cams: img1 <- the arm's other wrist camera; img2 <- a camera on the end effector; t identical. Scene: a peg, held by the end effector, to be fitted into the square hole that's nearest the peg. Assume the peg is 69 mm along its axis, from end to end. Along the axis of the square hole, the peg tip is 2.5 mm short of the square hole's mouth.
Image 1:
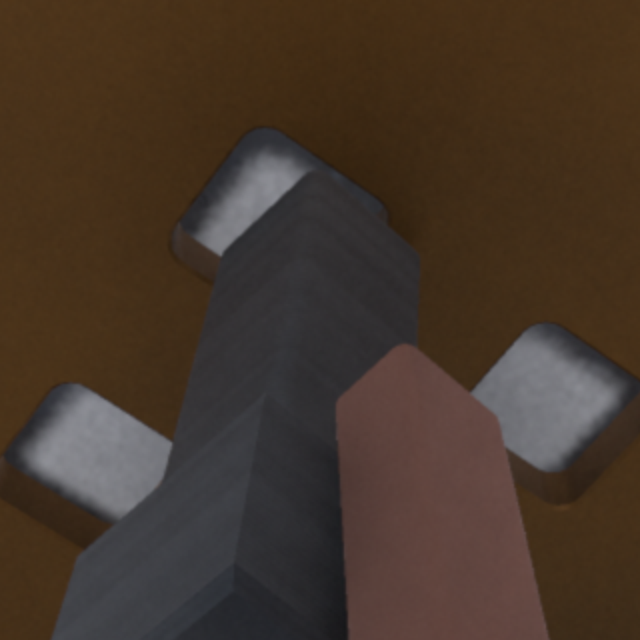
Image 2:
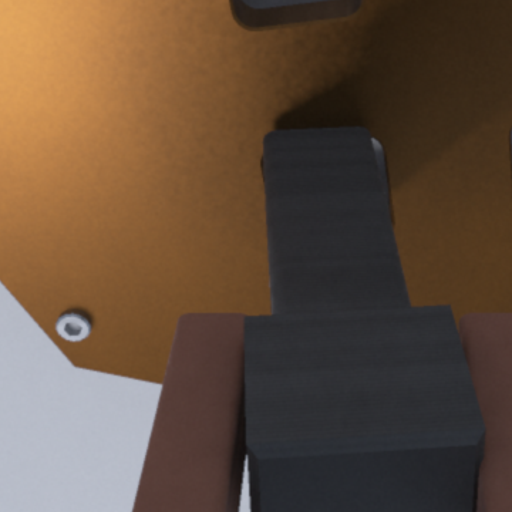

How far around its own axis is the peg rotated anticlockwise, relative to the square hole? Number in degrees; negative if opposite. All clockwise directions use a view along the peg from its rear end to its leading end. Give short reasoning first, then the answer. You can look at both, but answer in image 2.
Across its leading end, its midline runs from (264, 178) to (370, 173)
Matched to the square hole, that would run from (264, 184) to (370, 168)
So it's rolled about 7° clockwise
Final answer: -7
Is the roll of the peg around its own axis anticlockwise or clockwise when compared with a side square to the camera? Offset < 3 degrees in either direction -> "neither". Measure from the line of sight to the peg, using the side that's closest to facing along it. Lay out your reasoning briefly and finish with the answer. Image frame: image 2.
Across its leading end, its midline runs from (264, 178) to (370, 173)
Square to the camera, that would run from (264, 183) to (370, 169)
So it's rolled about 6° clockwise
Final answer: clockwise
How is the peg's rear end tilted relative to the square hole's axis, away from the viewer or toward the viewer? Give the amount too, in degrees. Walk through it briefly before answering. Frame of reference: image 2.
Leading end at (317, 176)
50 mm back along its center line: (349, 401)
If it were straight, that would be at (307, 408)
The difference has a component of 6.8 px toward the viewer
At about 7.26 px/mm, that's 6.8 / 7.26 = 0.9 mm
Its rear end leans asin(0.9 / 50) = 1° that way, so its leading end points away from the viewer
Final answer: 1 degree toward
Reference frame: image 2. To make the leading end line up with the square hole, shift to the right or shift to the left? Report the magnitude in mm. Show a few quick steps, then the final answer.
Leading end at (317, 176), square hole at (328, 194)
Gap along the axis ≈ 2.5 mm
Pushed straight in, it lands at (318, 168)
Its miss has a component of 11.5 px to the left
Scale that way ≈ 6.83 px/mm
Offset = 11.5 / 6.83 = 1.7 mm
Final answer: 1.7 mm right
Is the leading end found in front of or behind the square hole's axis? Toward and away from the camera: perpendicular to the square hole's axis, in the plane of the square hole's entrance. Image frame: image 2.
in front
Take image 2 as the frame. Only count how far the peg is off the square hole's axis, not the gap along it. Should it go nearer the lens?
No
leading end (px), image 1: (320, 260)
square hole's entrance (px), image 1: (278, 232)
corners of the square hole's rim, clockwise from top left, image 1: (258, 119), (398, 216), (297, 339), (160, 248)
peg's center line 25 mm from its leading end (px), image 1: (299, 394)
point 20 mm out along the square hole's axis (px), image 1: (269, 317)
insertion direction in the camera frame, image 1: [0.04, -0.41, 0.91]
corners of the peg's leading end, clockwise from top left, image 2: (262, 130), (371, 126), (370, 219), (266, 224)
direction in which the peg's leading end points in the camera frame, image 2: [-0.10, -0.47, 0.88]
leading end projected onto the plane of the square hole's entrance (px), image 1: (320, 250)
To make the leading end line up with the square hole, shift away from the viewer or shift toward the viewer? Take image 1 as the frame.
toward
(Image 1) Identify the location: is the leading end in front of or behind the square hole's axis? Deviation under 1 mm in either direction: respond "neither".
behind
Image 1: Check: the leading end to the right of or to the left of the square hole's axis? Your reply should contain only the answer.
right
